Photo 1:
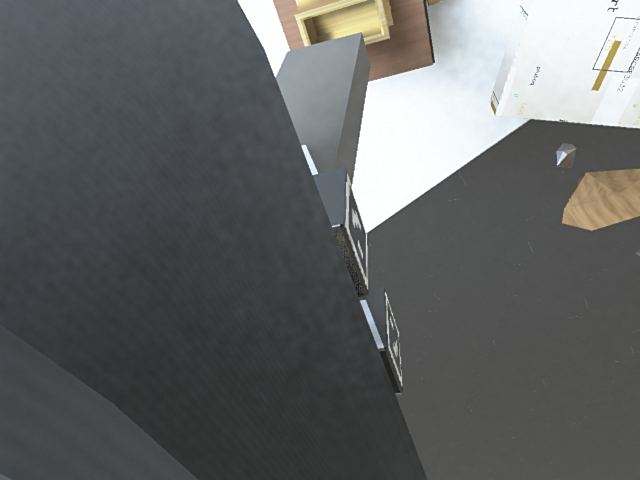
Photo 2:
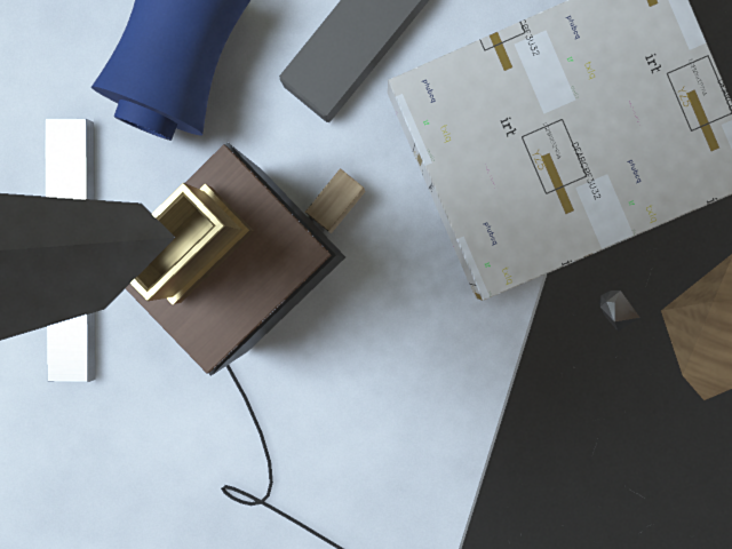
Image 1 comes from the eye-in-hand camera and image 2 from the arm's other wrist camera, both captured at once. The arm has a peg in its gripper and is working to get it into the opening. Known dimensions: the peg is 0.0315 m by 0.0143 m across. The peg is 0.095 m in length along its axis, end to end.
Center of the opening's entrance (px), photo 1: [342, 27]
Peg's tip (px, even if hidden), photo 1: [329, 57]
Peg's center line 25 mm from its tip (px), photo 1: [320, 86]
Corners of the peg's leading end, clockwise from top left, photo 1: [291, 52], [359, 34], [367, 63], [300, 78]
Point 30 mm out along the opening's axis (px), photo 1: [339, 52]
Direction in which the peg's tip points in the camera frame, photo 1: [0.14, -0.71, 0.69]
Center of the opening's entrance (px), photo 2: [165, 242]
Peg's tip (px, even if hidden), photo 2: [125, 256]
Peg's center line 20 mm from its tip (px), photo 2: [87, 261]
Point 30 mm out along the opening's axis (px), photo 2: [124, 237]
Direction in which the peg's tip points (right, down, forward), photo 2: [0.05, -0.10, 0.99]
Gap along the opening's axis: 2.5 cm
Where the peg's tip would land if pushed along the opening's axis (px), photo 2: [159, 257]
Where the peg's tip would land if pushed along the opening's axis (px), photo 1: [332, 36]
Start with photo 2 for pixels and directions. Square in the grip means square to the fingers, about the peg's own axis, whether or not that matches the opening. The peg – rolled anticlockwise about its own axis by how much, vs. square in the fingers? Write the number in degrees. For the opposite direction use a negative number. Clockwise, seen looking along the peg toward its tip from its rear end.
0
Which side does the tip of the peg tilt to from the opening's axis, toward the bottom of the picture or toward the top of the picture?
Up
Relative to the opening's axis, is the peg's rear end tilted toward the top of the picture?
No
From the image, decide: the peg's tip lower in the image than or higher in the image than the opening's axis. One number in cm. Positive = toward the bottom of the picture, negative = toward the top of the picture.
0.6
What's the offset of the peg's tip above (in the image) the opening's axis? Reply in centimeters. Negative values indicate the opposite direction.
-0.6
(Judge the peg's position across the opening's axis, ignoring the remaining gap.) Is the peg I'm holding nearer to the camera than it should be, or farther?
It's farther than it should be.
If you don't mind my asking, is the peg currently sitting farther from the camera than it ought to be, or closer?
farther
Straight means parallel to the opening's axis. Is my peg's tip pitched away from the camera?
No.
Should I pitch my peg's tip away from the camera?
Yes.
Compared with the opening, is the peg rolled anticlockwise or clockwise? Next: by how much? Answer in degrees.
0°
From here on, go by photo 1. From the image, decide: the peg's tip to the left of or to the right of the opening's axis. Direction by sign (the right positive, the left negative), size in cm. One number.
-0.4
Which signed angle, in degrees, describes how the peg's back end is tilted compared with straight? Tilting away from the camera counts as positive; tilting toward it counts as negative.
+4°
